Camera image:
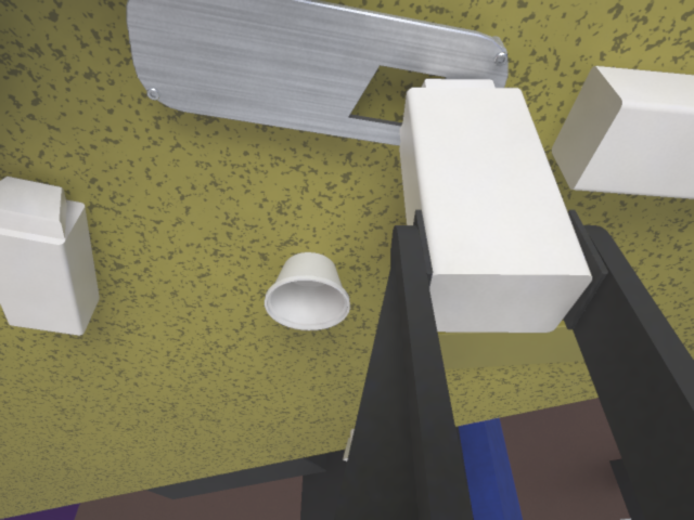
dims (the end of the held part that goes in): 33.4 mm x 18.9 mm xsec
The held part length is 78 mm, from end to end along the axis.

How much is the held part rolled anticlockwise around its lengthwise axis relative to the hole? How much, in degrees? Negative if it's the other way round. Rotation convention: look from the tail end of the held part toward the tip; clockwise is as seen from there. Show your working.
Across its tip, its midline runs from [405, 103] to [499, 104]
Matched to the hole, that would run from [407, 96] to [496, 111]
So it's rolled about 10° anticlockwise
Answer: 10
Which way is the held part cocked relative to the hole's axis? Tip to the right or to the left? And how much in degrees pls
right, 2°
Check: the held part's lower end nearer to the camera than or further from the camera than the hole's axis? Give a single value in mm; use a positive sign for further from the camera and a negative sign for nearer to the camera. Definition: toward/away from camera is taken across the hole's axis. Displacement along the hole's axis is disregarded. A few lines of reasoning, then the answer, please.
Tip at [452, 104], hole at [404, 99]
Gap along the axis ≈ 1.1 mm
Pushed straight in, it lands at [452, 102]
Its miss has a component of 16.9 px further from the camera
Scale that way ≈ 2.71 px/mm
Offset = 16.9 / 2.71 = 6.2 mm
Answer: 6.2
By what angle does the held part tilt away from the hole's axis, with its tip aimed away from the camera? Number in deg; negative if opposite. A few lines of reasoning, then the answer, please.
If it were straight, the held part would be seen about 31° from end-on
It's seen about 36° from end-on
Its tail end leans 36 - 31 = 5° further from the camera, so its tip points nearer to the camera
Answer: -5
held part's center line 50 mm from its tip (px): [477, 216]
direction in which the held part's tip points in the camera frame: [0.01, -0.80, 0.60]
